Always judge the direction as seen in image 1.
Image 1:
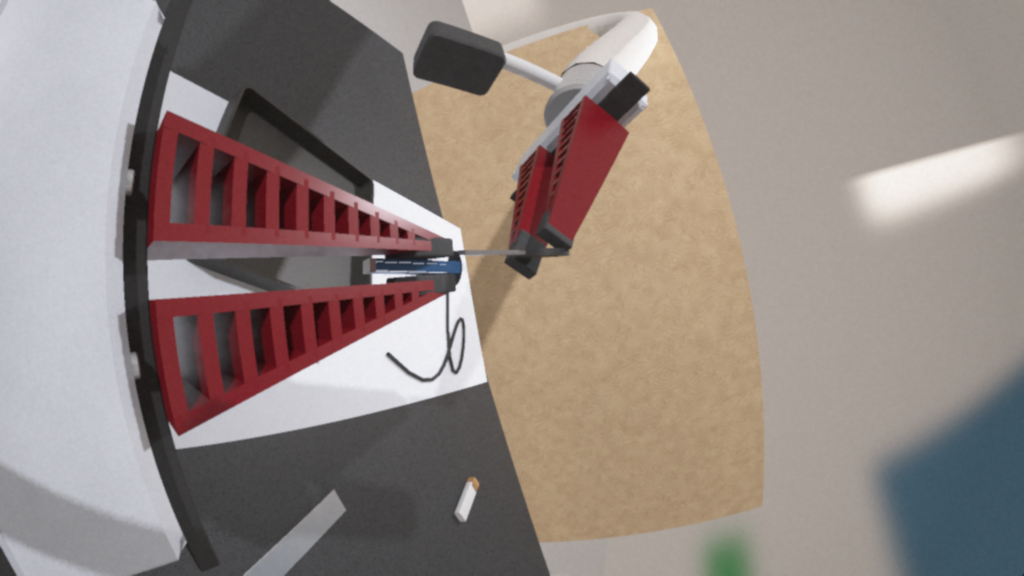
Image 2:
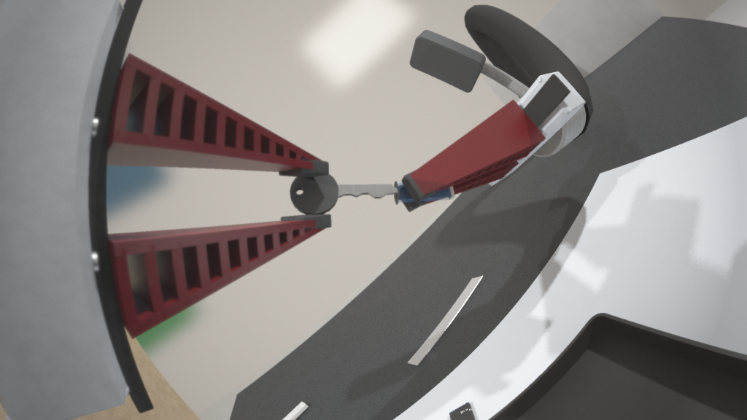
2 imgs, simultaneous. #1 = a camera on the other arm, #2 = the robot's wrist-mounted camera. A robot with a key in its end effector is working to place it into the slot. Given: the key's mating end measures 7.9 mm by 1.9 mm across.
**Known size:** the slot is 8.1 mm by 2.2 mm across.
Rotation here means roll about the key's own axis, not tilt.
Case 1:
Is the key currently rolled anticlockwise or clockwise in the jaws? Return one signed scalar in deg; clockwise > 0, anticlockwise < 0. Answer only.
+24.5
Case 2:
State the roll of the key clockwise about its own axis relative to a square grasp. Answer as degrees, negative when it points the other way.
+24.5
